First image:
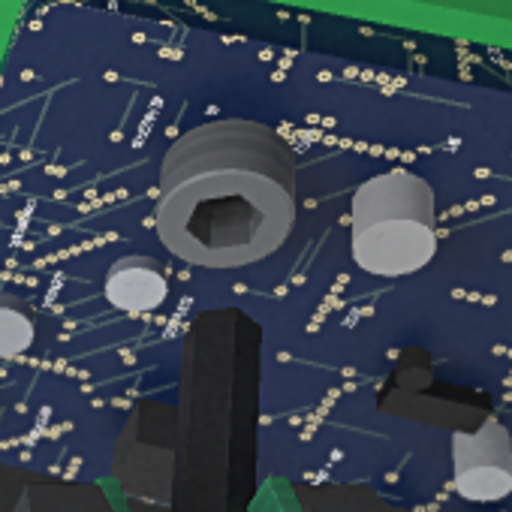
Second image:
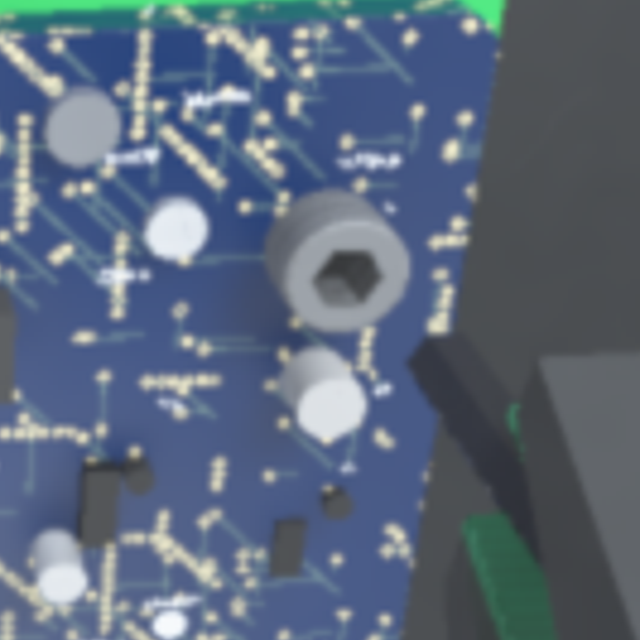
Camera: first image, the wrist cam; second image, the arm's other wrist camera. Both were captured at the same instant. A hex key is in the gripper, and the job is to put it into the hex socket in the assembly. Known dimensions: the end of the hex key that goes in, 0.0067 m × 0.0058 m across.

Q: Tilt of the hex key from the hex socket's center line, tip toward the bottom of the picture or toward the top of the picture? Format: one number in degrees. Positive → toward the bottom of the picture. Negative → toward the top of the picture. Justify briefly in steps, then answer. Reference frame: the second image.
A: Tip at (439, 359)
20 mm back along its center line: (514, 464)
If it were straight, that would be at (517, 463)
The difference has a component of 0.7 px toward the bottom of the picture
At about 10.45 px/mm, that's 0.7 / 10.45 = 0.1 mm
Its back end leans asin(0.1 / 20) = 0° that way
Final answer: 0

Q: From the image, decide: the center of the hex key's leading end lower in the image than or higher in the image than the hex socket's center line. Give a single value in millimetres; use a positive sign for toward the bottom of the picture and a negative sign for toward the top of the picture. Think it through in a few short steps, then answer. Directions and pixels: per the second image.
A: Tip at (439, 359), hex socket at (347, 279)
Gap along the axis ≈ 20.2 mm
Pushed straight in, it lands at (375, 272)
Its miss has a component of 6.6 px toward the top of the picture
Scale that way ≈ 8.89 px/mm
Offset = 6.6 / 8.89 = 0.7 mm
Final answer: -0.7
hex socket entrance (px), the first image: (224, 222)
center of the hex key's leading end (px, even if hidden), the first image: (222, 329)
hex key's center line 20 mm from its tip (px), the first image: (213, 479)
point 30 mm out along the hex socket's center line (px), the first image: (212, 421)
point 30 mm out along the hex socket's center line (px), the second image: (442, 414)
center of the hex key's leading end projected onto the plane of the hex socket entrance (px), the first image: (229, 199)
